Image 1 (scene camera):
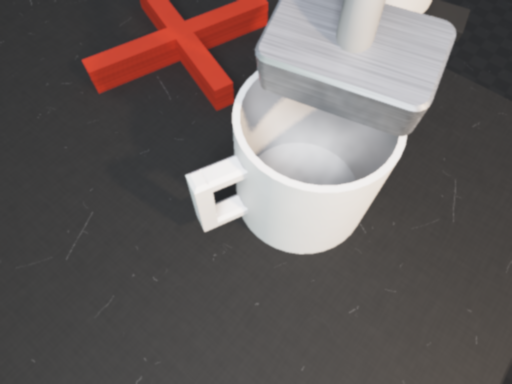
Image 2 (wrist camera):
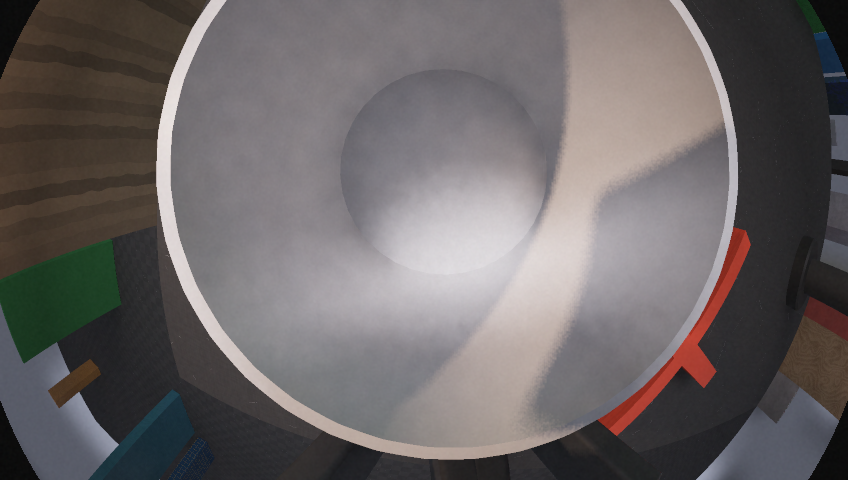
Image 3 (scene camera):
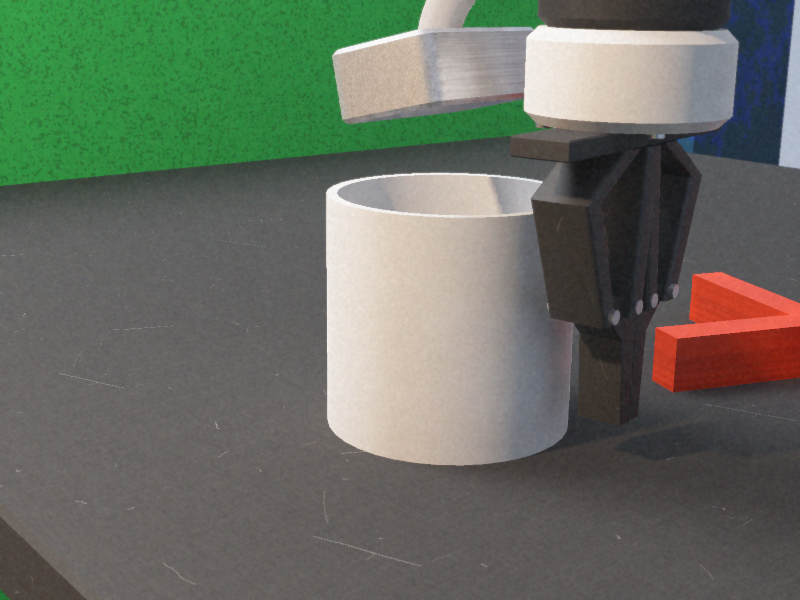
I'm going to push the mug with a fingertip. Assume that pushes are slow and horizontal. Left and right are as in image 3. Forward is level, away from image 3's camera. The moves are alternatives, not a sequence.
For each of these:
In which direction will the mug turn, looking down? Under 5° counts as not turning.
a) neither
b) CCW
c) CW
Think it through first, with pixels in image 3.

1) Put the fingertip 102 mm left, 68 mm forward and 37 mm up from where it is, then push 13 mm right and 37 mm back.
Center of mass: (444, 322)
Path: (308, 253) to (338, 277)
Looking along the push, its line passes 38 mm right of the center of mass.
Pushing on the right turns it counterclockwise.
Answer: b

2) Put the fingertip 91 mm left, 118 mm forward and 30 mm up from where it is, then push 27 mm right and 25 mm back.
Center of mass: (444, 322)
Path: (344, 243) to (409, 258)
Looking along the push, its line passes 30 mm left of the center of mass.
Pushing on the left turns it clockwise.
Answer: c

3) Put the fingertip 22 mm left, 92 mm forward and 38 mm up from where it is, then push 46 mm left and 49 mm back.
Center of mass: (444, 322)
Path: (517, 239) to (401, 267)
Looking along the push, its line passes 13 mm right of the center of mass.
Pushing on the right turns it counterclockwise.
Answer: b
